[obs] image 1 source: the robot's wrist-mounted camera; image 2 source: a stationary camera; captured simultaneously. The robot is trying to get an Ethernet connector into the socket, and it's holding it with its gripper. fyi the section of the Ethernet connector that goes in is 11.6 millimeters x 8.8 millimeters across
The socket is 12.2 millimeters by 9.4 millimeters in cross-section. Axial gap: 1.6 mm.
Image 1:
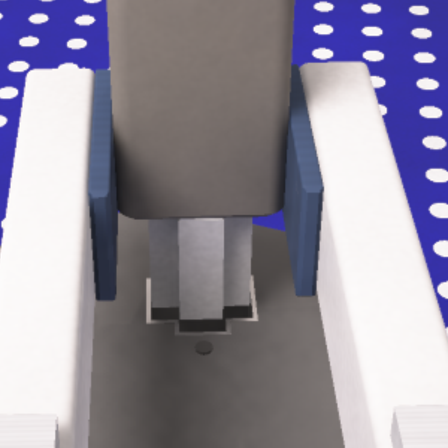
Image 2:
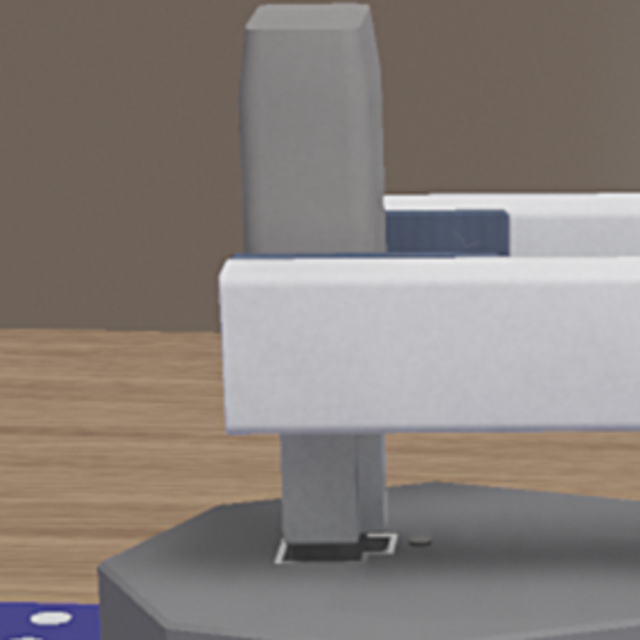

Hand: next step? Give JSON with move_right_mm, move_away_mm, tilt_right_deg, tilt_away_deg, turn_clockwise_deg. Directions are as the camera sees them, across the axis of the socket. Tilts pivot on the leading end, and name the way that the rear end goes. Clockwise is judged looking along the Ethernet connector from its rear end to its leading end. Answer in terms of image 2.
{"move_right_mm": 0.0, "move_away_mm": 0.2, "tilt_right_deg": 0, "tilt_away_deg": 0, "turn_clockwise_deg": 0}
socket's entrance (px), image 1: [200, 299]
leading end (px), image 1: [199, 289]
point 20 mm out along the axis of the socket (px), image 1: [200, 164]
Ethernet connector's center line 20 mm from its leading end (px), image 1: [199, 152]
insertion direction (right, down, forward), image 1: [0.02, 0.81, 0.59]
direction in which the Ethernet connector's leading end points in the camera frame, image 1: [0.02, 0.81, 0.59]
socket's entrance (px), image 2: [326, 544]
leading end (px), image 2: [325, 528]
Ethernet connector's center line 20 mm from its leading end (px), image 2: [318, 312]
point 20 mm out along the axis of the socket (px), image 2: [318, 329]
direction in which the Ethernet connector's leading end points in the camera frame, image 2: [0.00, 0.96, 0.29]
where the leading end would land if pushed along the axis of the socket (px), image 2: [326, 545]
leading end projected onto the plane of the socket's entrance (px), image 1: [199, 299]
